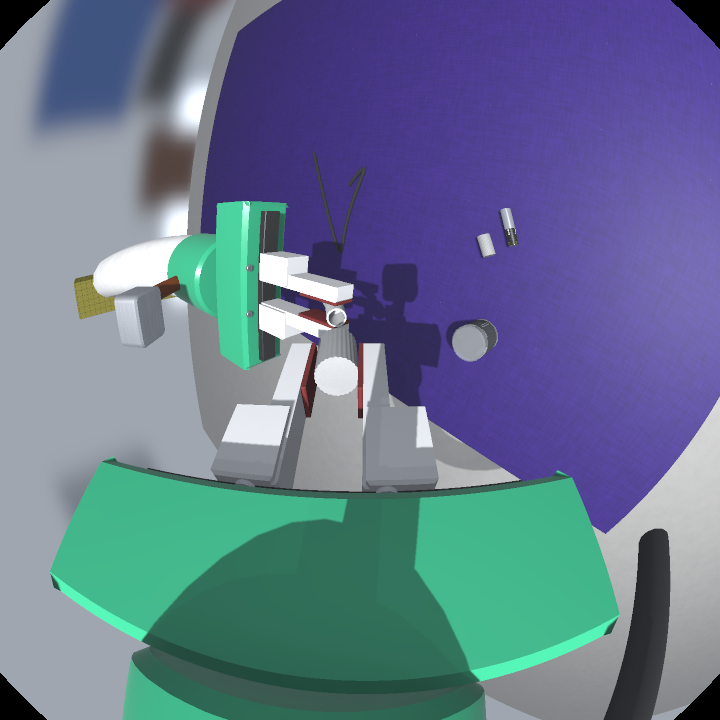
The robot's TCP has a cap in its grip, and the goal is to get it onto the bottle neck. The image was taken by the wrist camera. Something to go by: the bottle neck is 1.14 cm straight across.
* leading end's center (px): (337, 345)
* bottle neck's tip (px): (336, 318)
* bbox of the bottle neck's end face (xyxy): [326, 308, 346, 327]
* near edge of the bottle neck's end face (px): (335, 308)
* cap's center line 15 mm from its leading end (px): (337, 360)
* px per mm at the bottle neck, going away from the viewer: 1.6
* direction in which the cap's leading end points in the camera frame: [-0.06, -0.48, 0.88]
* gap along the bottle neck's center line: 28.2 mm
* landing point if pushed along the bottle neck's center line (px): (333, 322)
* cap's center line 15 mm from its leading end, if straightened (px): (340, 361)
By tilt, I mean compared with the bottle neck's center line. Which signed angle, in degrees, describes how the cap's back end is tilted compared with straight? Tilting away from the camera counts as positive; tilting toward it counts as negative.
-2.8°
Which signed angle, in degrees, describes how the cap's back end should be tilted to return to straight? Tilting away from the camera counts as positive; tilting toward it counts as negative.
+2.8°
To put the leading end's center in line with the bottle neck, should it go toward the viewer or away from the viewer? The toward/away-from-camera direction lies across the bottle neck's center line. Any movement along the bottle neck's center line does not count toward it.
toward
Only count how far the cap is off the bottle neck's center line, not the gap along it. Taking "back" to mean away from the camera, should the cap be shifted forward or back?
forward
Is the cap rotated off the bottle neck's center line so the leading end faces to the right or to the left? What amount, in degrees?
4.4° right
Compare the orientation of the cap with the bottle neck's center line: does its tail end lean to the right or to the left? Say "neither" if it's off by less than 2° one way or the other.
left
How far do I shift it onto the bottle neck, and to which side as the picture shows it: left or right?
2.0 mm to the right
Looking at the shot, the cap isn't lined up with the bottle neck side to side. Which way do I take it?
Right
